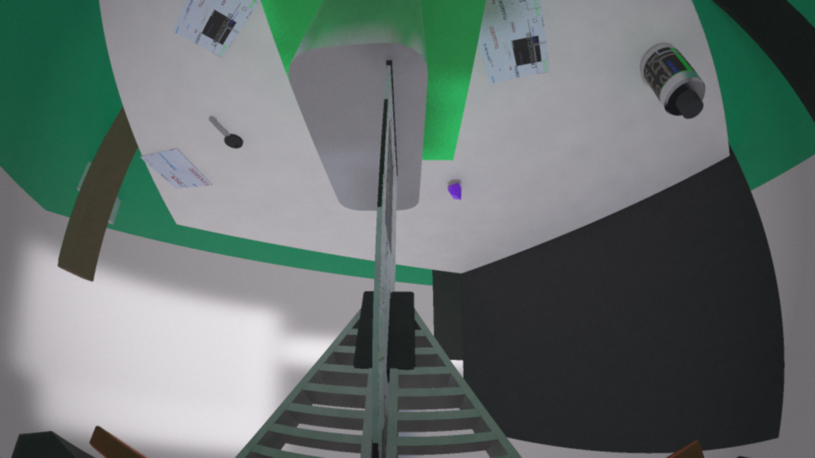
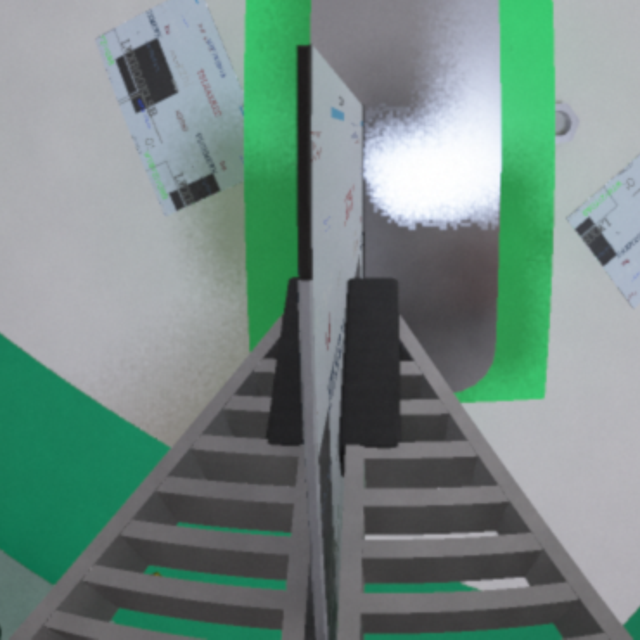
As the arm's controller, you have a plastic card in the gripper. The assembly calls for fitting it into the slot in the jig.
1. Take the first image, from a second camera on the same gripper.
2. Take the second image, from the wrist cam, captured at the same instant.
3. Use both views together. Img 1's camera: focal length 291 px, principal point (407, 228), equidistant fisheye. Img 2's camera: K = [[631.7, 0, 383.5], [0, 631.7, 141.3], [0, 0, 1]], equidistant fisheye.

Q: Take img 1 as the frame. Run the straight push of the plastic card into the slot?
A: Yes. It's lined up and straight, so guide it straight in.
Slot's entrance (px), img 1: (393, 130)
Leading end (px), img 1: (392, 134)
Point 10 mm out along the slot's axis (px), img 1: (392, 154)
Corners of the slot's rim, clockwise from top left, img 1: (386, 62), (392, 62), (397, 175), (393, 175)
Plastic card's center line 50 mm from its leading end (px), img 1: (388, 295)
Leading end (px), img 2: (360, 244)
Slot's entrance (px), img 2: (360, 242)
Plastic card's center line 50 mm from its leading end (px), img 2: (344, 318)
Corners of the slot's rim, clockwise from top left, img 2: (356, 108), (364, 108), (365, 367), (357, 367)
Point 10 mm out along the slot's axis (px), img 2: (358, 252)
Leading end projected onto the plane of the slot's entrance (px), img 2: (360, 242)
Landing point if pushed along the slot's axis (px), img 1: (393, 130)
